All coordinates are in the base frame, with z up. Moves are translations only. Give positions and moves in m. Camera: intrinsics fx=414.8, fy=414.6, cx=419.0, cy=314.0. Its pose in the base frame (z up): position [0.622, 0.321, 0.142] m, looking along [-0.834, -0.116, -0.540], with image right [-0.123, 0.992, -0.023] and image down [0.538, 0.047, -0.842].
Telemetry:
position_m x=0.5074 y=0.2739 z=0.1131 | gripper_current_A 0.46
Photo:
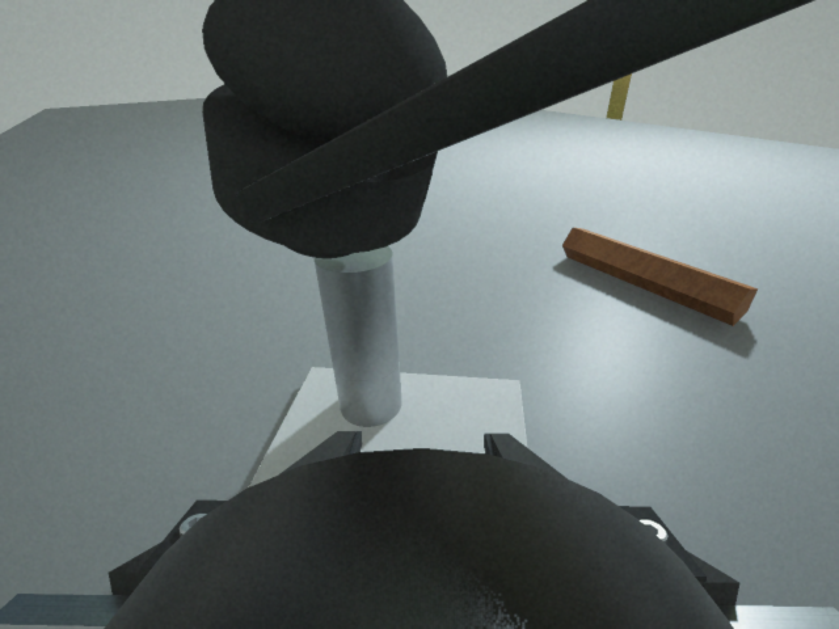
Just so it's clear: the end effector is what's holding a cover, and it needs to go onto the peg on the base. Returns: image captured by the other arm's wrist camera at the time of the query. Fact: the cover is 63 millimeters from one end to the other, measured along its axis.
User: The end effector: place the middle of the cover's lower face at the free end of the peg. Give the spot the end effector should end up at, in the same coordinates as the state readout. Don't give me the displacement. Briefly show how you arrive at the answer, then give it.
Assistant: Now at x=0.5074 y=0.2739 z=0.1131
Move by x=0.0003 y=0.0097 z=-0.0086
x: 0.5074 + 0.0003 = 0.5077
y: 0.2739 + 0.0097 = 0.2836
z: 0.1131 - 0.0086 = 0.1045
So: x=0.5077 y=0.2836 z=0.1045
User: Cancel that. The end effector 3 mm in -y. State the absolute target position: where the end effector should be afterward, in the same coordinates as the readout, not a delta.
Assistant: x=0.5074 y=0.2709 z=0.1131
